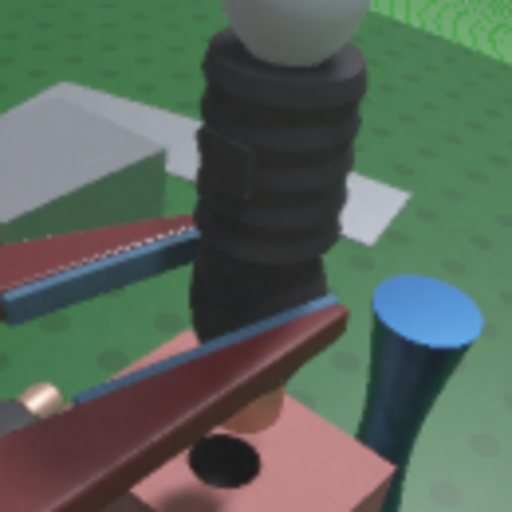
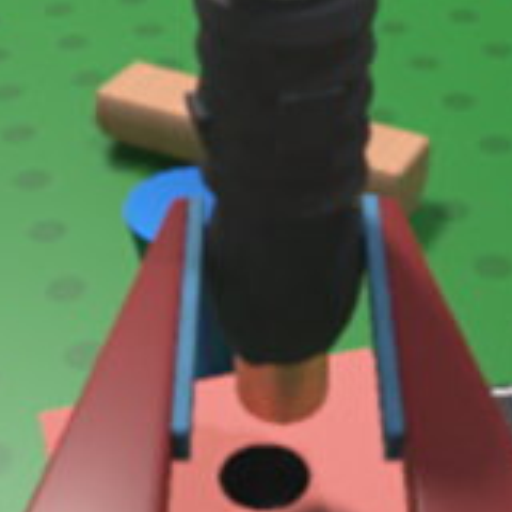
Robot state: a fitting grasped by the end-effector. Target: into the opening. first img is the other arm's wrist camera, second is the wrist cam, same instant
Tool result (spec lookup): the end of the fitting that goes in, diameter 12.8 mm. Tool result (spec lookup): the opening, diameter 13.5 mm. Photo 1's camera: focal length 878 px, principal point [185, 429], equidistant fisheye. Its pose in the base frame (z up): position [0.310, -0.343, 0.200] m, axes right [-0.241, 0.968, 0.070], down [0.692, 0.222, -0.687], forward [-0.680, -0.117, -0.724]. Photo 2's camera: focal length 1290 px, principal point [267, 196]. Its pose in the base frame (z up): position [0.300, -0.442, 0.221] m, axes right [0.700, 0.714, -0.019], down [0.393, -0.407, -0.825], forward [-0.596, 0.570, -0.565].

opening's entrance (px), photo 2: [264, 476]
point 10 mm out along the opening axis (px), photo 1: [230, 422]
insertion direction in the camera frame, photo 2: [0.02, 0.82, 0.57]
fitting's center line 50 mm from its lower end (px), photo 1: [276, 143]
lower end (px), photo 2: [282, 392]
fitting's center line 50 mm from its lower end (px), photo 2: [285, 81]
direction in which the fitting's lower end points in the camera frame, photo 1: [-0.04, 0.66, 0.75]
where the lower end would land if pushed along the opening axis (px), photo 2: [283, 475]
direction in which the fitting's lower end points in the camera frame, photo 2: [0.00, 0.80, 0.60]
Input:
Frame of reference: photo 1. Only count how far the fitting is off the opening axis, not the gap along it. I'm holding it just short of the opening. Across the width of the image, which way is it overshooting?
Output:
To the right.
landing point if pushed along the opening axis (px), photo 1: [232, 470]
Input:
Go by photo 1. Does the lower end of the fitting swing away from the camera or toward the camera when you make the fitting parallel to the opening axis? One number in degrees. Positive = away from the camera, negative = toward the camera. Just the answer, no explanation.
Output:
-3
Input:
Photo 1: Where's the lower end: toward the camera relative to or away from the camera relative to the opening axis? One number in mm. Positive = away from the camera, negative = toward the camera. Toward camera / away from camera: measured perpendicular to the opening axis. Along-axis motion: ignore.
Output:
-2.1
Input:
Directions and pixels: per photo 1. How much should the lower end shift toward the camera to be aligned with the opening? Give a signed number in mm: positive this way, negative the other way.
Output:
-2.1
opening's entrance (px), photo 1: [224, 460]
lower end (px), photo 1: [243, 406]
